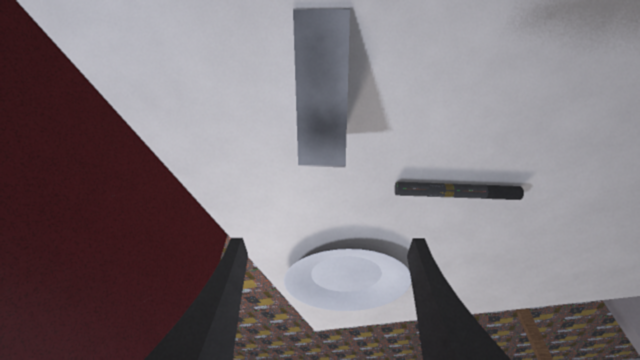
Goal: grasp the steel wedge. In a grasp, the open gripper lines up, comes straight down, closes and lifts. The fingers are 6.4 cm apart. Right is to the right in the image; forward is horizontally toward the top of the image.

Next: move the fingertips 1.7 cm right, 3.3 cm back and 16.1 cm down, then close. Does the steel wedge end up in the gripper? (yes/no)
no

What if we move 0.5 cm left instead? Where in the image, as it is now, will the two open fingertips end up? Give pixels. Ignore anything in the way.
(232, 245) and (396, 246)

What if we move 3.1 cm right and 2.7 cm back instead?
(324, 280) and (466, 281)
